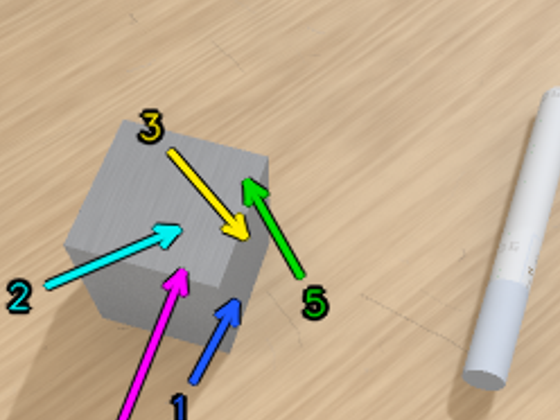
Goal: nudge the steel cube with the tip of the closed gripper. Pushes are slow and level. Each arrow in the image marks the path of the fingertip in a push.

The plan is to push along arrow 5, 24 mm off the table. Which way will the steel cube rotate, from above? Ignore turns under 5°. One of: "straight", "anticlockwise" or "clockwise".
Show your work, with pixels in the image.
The push goes from (300, 275) to (247, 182).
In the image, it goes mostly up.
The center of mass is at (179, 242). Projected to the push's height, it's at (180, 247).
The push's line passes right of the center of mass.
Pushing up, right of the center of mass, turns it counterclockwise.
Answer: anticlockwise
